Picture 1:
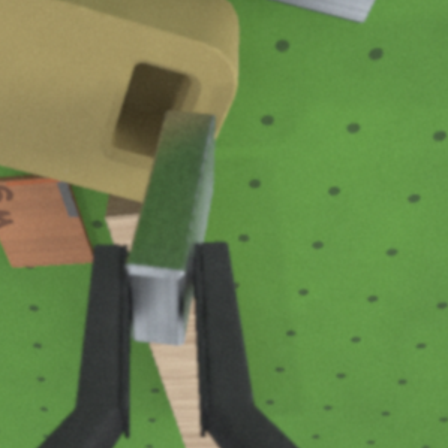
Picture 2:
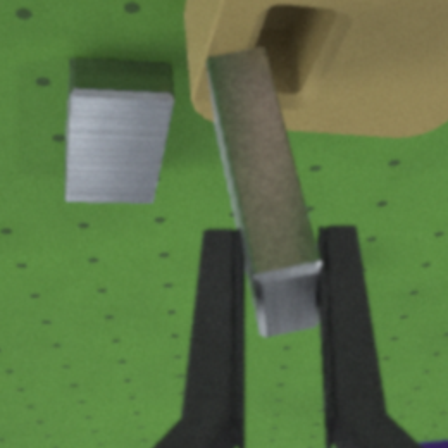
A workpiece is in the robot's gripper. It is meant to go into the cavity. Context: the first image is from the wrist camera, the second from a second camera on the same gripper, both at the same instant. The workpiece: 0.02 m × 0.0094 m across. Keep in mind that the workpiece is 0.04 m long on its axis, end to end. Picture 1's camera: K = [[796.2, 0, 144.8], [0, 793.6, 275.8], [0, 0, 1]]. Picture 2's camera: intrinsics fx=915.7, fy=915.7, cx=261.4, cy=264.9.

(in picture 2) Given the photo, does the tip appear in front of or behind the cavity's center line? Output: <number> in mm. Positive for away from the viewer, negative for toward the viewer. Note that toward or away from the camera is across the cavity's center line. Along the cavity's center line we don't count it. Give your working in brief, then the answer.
Picture 2: tip at [238, 88], cavity at [287, 61]
Picture 1: tip at [191, 149], cavity at [148, 119]
Let g be the gap along the axis, d the offset away from picture 2's camera, and s the offset to the right in picture 2
s ≈ -8.7 mm
In picture 2 it looks 3.1 mm out along the axis: 0.78 g + 0.63 d + 0.02 s = 3.1
In picture 1 it looks 4.6 mm out along the axis: 0.62 g - 0.77 d + 0.14 s = 4.6
Solving: g = 6.2 mm, d = -2.5 mm
Answer: -2.5
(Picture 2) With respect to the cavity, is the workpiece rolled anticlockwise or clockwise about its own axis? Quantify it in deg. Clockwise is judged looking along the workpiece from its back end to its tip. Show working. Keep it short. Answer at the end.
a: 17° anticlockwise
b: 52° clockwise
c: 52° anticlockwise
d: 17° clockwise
Across its tip, its midline runs from [214, 93] to [261, 84]
Matched to the cavity, that would run from [215, 88] to [261, 89]
So it's rolled about 17° anticlockwise
Answer: a
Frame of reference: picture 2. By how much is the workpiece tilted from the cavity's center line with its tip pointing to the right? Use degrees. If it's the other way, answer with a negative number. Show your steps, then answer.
Tip at [238, 88]
30 mm back along its center line: [275, 245]
If it were straight, that would be at [257, 250]
The difference has a component of 19.1 px to the right
At about 6.74 px/mm, that's 19.1 / 6.74 = 2.8 mm
Its back end leans asin(2.8 / 30) = 5° that way, so its tip points to the left
Answer: -5
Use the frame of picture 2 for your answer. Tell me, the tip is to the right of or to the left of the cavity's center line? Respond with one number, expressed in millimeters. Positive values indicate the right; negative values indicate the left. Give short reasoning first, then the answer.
Tip at [238, 88], cavity at [287, 61]
Gap along the axis ≈ 6.3 mm
Pushed straight in, it lands at [234, 58]
Its miss has a component of 52.1 px to the left
Scale that way ≈ 5.97 px/mm
Offset = 52.1 / 5.97 = 8.7 mm
Answer: -8.7
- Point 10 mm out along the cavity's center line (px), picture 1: [144, 151]
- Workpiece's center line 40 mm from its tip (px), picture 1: [155, 310]
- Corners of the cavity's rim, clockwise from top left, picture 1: [134, 66], [193, 83], [160, 166], [107, 152]
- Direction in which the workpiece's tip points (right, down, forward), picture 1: [0.18, -0.76, 0.62]
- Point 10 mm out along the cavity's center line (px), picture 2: [294, 109]
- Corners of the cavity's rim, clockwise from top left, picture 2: [272, 11], [341, 19], [301, 103], [239, 98]
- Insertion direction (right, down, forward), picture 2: [-0.10, -0.89, 0.45]
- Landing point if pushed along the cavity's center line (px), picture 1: [192, 129]
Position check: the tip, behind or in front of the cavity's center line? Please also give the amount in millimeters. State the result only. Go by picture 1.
Behind, 1.3 mm
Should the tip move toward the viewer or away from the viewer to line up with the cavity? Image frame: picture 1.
Toward
